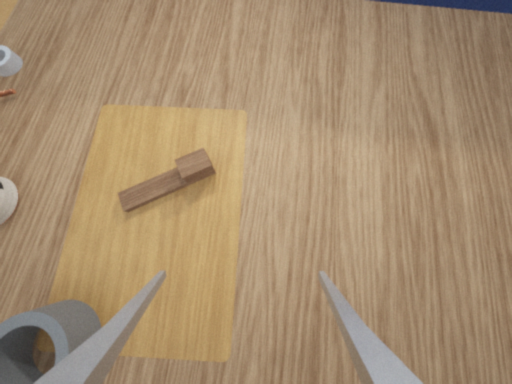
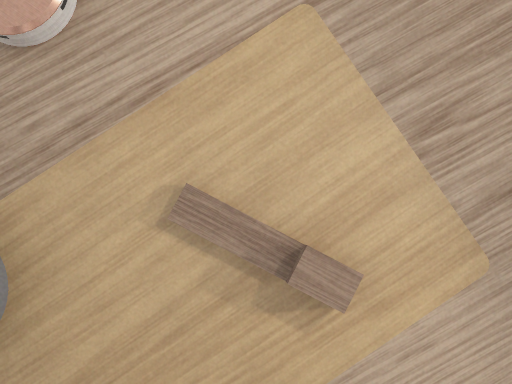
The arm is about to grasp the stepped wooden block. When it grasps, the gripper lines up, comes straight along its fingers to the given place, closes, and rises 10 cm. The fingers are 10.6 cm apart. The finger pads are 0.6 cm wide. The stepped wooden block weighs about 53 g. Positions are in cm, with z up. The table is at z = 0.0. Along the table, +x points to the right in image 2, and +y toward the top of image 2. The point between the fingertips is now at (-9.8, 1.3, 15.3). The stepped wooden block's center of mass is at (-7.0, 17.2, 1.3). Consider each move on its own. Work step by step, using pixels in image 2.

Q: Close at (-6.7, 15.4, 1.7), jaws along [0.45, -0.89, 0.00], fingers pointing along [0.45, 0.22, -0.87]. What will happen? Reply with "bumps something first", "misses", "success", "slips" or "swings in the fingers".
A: Open fingertips: (255, 217) and (320, 346)
Their height above the table: 1.7 cm
Way in: clear.
The fingers overlap it by 0.7 cm from their tips.
They meet a corner or a slope.
That's too steep for friction to hold.
Answer: slips

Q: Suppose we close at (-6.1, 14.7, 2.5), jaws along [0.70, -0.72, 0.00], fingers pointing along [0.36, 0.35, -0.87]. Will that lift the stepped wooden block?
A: Open fingertips: (246, 239) and (348, 345)
Their height above the table: 2.5 cm
Way in: clear.
The fingers overlap it by 0.5 cm from their tips.
They meet a corner or a slope.
That's too steep for friction to hold.
Answer: No.
